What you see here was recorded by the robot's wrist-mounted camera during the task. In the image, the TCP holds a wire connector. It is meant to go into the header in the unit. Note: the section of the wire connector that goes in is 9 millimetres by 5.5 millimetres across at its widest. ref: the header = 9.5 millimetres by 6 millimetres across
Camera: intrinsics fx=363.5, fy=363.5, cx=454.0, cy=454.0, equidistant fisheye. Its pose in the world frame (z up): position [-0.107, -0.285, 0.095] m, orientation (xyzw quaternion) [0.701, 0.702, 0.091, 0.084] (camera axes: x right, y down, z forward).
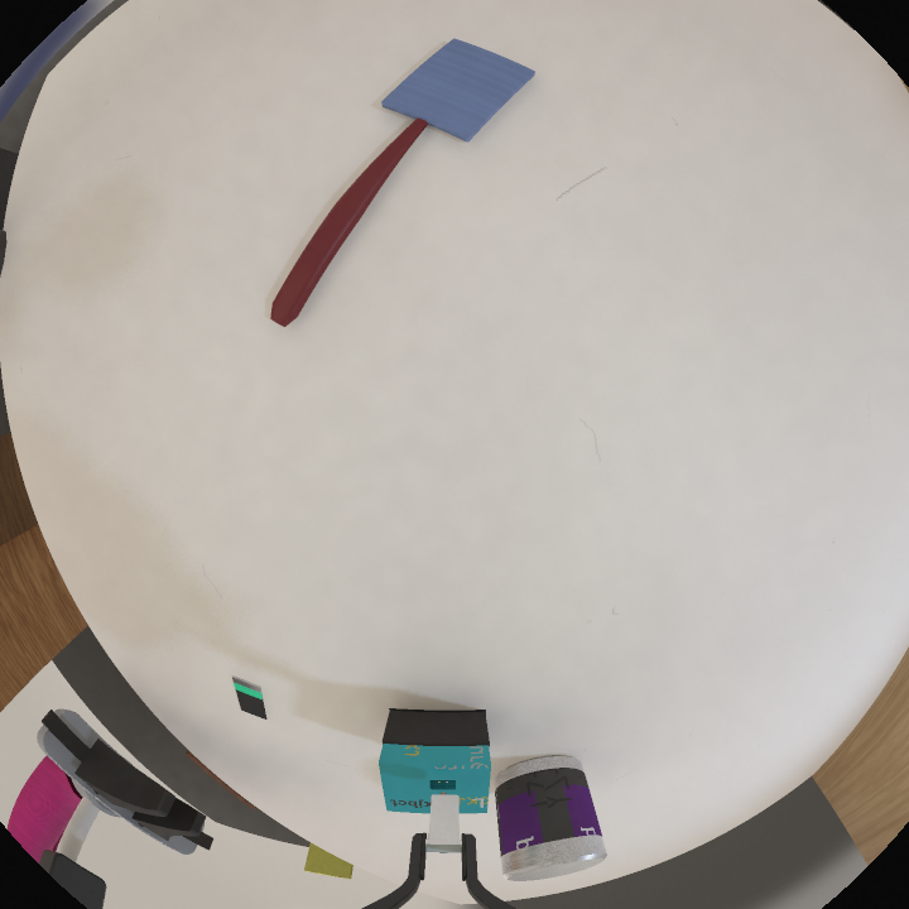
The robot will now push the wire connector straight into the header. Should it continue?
Not yet. Swing the wire connector's back end 2° closer to the camera, pivoting on its leading end. Shift the wire connector 0.8 mm left and 1.9 mm farther from the camera. Then push it straight in.
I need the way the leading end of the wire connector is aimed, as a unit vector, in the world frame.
[0.25, 0.01, -0.97]
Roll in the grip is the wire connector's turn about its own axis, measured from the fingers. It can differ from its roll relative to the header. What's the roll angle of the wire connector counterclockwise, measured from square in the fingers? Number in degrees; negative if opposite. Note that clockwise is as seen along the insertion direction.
0
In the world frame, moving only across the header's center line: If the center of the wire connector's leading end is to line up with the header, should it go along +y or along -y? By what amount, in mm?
-y, 0.8 mm
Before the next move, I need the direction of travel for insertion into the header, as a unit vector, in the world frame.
[0.28, 0.00, -0.96]
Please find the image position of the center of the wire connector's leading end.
(445, 798)
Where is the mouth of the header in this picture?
(443, 785)
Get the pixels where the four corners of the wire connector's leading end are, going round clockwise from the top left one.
(431, 794), (458, 794), (458, 802), (432, 802)
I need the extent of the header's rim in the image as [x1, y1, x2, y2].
[429, 780, 456, 789]
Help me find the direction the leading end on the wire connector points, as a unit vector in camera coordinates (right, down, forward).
[0.00, 0.00, 1.00]
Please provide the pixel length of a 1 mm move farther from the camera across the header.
1.6
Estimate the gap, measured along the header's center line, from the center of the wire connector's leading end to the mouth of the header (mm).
8.5 mm
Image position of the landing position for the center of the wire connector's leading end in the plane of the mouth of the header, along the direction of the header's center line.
(445, 782)
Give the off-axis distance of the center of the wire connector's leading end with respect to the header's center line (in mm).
2.0 mm
